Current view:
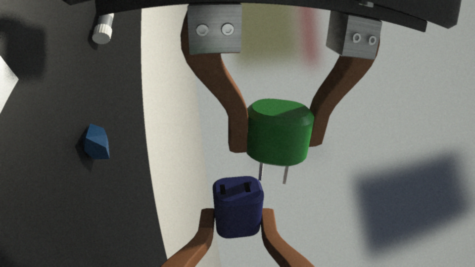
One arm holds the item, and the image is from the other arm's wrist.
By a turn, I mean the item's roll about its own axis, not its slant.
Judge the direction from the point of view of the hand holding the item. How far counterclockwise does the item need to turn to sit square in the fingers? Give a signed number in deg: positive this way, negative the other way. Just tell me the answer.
+22
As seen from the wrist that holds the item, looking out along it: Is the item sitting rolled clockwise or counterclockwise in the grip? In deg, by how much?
22 deg clockwise
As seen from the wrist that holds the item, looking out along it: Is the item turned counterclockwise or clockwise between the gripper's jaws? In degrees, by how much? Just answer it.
22 deg clockwise
